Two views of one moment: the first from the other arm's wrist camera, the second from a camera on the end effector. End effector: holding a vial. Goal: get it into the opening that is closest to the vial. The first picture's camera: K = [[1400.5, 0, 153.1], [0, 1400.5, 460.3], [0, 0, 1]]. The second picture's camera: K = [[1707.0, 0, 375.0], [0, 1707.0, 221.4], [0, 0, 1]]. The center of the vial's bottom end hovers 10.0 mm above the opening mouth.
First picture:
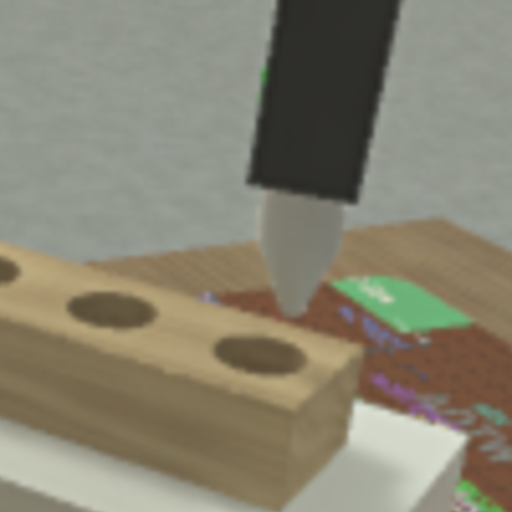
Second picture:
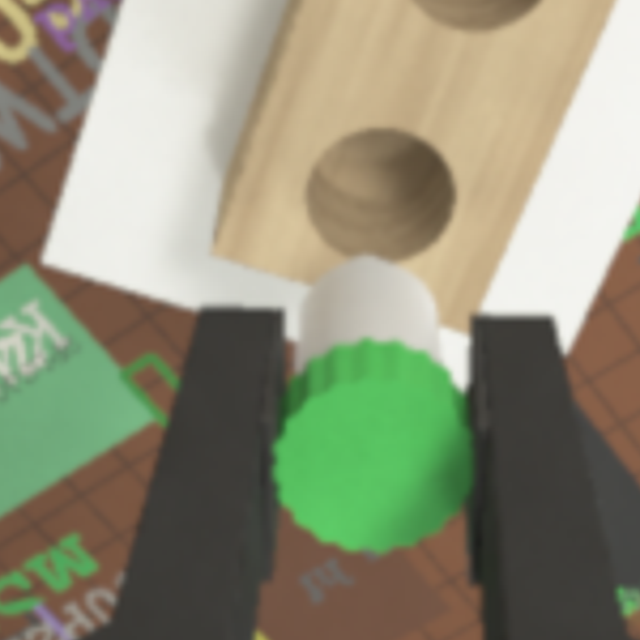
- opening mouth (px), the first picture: (260, 354)
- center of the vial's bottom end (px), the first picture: (291, 312)
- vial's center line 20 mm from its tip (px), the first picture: (303, 205)
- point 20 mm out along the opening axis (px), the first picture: (274, 253)
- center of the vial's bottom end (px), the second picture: (365, 269)
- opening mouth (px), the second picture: (380, 197)
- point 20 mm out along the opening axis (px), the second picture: (383, 275)
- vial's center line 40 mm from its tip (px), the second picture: (374, 451)
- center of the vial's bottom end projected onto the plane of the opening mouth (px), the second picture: (364, 231)
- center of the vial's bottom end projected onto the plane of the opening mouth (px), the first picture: (283, 362)
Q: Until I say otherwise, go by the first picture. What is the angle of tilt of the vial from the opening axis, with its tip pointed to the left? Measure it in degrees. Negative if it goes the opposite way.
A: -2.1
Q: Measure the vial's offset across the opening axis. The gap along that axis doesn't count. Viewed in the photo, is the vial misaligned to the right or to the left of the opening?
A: Right
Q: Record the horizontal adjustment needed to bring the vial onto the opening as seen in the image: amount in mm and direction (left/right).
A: 4.5 mm left
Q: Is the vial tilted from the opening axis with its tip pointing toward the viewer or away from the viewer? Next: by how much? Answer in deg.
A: toward, 0.8°
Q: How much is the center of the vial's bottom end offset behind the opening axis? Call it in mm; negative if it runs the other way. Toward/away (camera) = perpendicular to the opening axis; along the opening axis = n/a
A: -2.0
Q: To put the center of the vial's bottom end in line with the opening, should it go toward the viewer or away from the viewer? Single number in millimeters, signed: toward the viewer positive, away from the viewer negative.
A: -2.0
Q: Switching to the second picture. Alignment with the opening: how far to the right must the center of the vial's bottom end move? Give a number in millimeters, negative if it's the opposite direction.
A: 2.0
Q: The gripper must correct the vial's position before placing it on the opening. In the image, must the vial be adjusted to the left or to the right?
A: To the right
